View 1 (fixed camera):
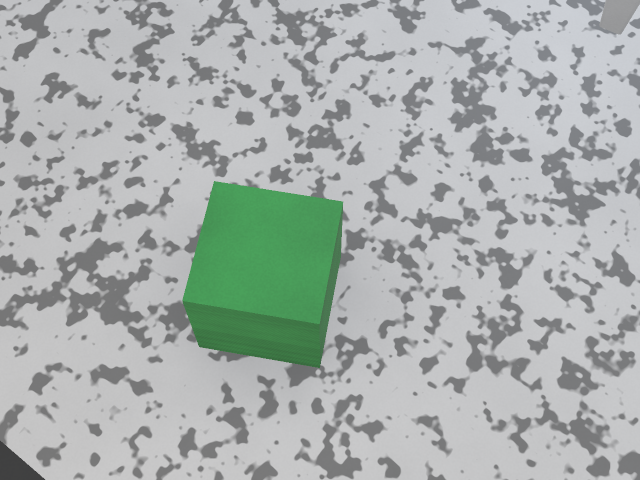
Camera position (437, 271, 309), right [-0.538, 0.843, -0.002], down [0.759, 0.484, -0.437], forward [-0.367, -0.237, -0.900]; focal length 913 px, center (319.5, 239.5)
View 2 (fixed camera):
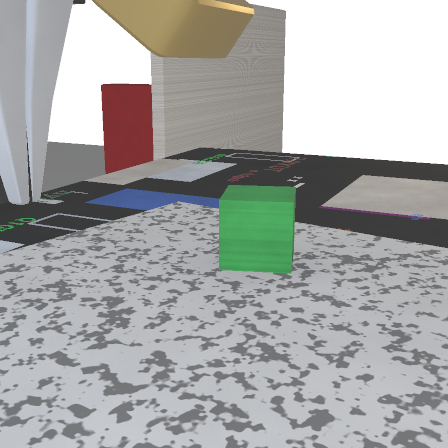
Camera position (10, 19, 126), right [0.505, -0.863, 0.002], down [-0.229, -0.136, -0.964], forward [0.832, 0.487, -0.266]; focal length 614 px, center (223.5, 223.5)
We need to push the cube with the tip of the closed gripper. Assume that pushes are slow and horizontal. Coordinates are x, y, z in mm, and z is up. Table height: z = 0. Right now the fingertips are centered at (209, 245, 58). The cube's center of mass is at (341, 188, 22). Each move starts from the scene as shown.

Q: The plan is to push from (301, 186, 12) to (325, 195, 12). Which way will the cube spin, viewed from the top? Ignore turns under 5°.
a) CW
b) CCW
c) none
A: a

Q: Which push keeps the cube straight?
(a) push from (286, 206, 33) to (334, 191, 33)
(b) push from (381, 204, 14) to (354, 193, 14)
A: (b)

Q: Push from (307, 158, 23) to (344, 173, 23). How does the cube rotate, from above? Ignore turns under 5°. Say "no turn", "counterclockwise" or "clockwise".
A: counterclockwise
